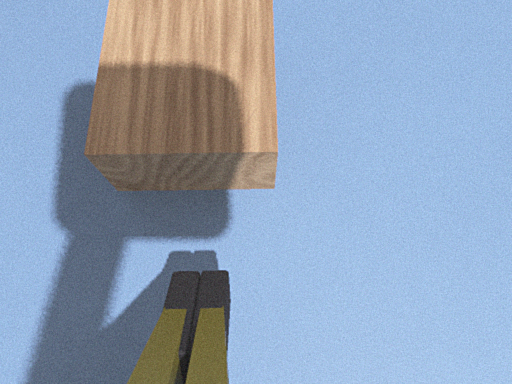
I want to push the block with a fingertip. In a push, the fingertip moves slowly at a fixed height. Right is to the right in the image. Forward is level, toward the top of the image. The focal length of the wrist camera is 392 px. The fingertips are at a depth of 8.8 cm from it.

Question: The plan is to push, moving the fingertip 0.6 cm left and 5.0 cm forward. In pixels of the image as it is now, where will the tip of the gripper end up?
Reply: (190, 98)

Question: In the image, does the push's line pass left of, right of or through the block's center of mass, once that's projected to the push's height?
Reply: Through it

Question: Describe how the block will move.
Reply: It slides along with almost no turn.

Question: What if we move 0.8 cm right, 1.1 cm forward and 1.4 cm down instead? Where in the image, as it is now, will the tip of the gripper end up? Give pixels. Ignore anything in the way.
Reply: (240, 250)

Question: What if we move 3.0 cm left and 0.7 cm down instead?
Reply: (83, 290)

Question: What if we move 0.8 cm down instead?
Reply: (207, 291)
